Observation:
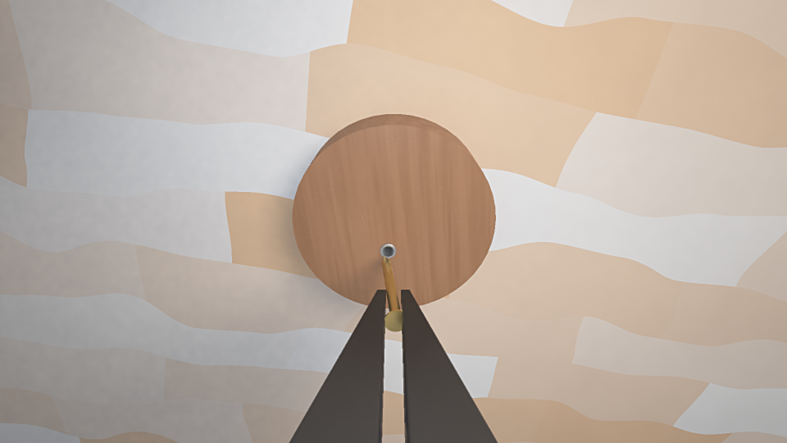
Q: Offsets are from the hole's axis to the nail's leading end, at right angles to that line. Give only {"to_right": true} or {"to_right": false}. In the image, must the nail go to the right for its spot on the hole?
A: {"to_right": true}
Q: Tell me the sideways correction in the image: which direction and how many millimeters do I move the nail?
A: Right, 1.9 mm
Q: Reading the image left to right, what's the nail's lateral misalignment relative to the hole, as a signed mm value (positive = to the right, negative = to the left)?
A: -1.9 mm
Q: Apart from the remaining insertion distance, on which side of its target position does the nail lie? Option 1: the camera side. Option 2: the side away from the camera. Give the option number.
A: 2
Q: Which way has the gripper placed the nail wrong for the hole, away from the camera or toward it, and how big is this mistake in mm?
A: Away from the camera, 3.8 mm.
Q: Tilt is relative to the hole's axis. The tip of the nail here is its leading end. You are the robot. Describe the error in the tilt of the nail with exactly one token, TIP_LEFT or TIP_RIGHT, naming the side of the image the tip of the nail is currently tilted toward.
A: TIP_LEFT
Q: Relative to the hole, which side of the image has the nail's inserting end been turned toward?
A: Left
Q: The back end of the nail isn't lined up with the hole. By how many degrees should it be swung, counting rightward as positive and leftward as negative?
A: -6°
